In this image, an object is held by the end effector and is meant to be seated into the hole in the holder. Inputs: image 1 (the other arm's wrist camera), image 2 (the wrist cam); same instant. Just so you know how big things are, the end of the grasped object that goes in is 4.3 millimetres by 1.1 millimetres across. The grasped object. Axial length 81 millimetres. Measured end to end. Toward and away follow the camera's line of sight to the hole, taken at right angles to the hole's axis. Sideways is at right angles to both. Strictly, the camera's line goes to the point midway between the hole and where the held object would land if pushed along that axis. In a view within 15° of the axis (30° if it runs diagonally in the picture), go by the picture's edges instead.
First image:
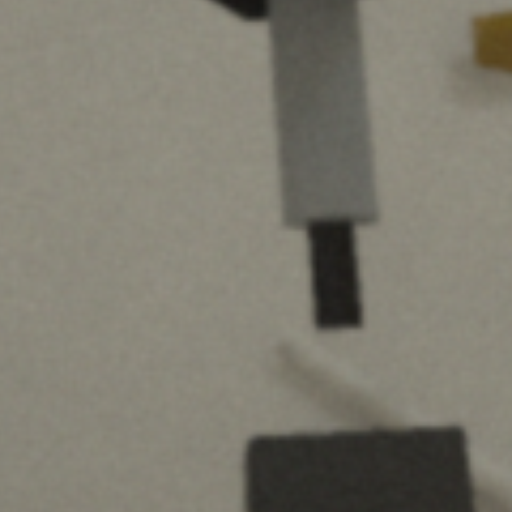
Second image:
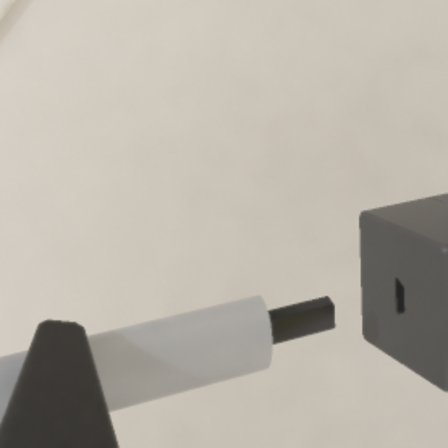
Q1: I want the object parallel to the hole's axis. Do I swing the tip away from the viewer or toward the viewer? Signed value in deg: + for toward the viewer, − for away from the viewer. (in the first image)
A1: 0
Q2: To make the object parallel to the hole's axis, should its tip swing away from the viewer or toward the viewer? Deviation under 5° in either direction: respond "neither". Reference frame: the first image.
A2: neither
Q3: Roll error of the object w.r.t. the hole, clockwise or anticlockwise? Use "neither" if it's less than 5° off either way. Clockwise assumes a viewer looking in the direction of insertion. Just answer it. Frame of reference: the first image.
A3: neither
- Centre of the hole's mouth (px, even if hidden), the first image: (348, 443)
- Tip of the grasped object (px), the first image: (340, 328)
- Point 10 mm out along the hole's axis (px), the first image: (339, 324)
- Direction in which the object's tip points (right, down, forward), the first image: [0.06, 0.89, -0.44]
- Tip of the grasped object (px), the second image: (331, 314)
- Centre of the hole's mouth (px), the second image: (399, 297)
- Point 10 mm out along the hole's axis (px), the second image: (329, 315)
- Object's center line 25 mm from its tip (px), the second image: (134, 364)
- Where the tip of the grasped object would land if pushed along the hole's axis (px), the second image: (399, 297)
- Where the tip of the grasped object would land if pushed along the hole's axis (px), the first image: (349, 443)
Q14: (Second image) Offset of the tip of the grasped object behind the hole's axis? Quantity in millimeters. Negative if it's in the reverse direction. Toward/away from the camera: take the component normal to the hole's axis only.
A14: 0.0
